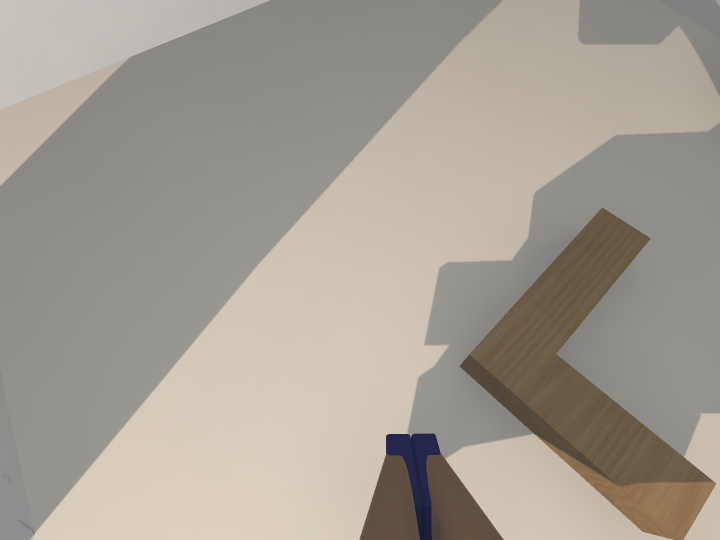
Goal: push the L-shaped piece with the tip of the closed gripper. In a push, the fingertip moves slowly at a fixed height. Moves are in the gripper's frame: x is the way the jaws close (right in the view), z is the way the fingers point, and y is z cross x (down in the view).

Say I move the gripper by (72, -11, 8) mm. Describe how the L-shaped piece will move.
It slides, and turns counterclockwise by about 30° (seen from above).
